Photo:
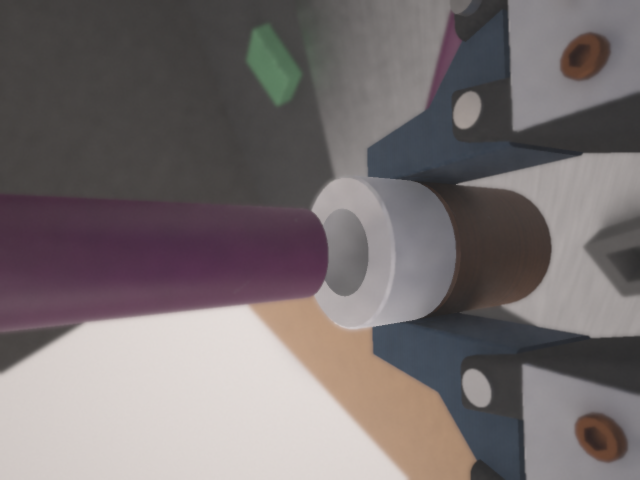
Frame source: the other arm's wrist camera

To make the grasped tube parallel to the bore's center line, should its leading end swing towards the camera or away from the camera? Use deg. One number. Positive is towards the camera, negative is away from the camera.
+4
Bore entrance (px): (341, 252)
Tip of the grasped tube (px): (301, 253)
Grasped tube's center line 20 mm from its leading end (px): (166, 257)
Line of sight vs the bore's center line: 55 degrees
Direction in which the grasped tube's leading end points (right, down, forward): [0.81, -0.01, 0.58]
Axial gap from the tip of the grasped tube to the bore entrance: 7.3 mm
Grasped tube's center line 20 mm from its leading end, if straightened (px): (163, 258)
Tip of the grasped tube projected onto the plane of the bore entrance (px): (341, 251)
